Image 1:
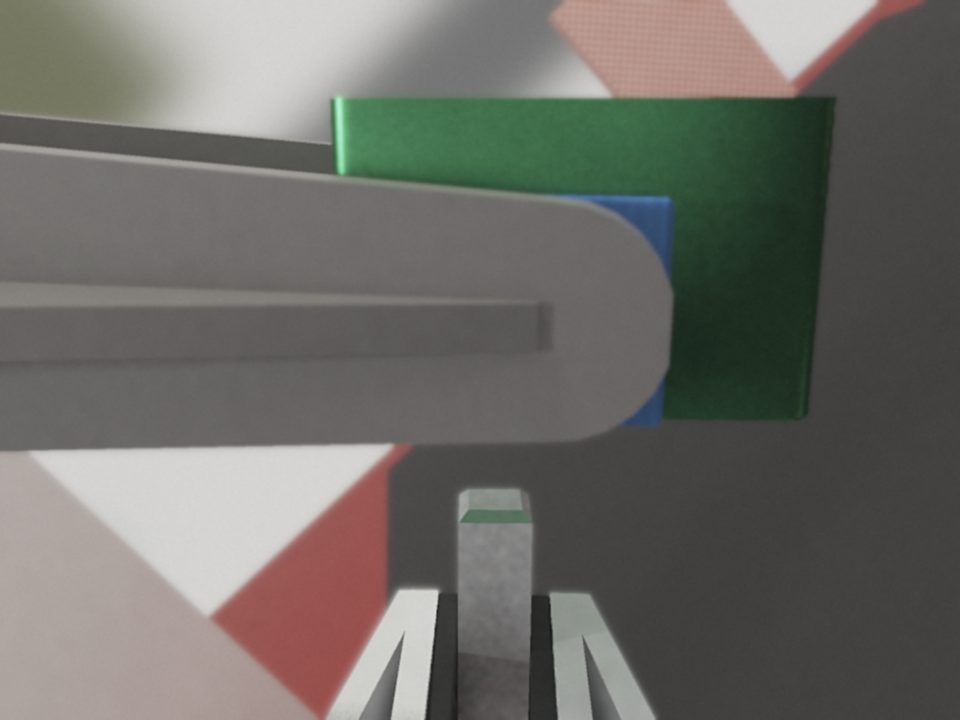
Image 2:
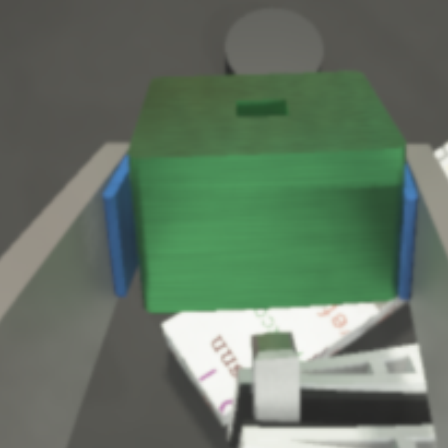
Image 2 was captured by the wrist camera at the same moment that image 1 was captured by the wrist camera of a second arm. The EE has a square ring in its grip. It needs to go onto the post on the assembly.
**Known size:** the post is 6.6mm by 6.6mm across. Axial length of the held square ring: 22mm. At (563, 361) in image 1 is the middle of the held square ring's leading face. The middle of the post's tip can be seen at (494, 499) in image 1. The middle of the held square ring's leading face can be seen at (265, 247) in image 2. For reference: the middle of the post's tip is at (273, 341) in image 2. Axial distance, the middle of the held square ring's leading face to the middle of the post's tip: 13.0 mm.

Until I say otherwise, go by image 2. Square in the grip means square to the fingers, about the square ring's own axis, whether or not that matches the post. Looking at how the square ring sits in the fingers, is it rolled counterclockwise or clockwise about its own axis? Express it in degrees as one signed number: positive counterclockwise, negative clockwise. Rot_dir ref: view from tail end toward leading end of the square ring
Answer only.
+6
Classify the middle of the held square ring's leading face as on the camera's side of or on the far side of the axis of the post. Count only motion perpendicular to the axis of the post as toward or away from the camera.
Far side
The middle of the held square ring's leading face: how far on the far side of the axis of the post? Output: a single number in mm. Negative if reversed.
+5.9
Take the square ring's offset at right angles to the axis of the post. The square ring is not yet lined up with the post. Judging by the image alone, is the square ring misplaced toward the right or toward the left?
Toward the left
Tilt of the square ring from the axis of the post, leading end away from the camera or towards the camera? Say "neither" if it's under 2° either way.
neither
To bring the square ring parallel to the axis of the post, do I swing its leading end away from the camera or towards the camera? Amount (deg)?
0°
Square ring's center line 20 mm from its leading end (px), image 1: (568, 127)
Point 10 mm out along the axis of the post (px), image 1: (495, 394)
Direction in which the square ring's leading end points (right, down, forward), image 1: [0.00, 0.97, 0.25]
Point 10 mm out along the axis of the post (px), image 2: (272, 285)
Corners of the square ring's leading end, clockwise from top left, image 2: (161, 202), (358, 194), (401, 302), (142, 314)
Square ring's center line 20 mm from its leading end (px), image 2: (262, 121)
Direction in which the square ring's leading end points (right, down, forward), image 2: [0.00, 0.97, 0.26]
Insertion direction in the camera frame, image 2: [0.00, 0.97, 0.25]
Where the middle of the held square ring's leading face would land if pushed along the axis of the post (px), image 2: (267, 319)
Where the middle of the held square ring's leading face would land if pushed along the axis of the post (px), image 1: (559, 498)
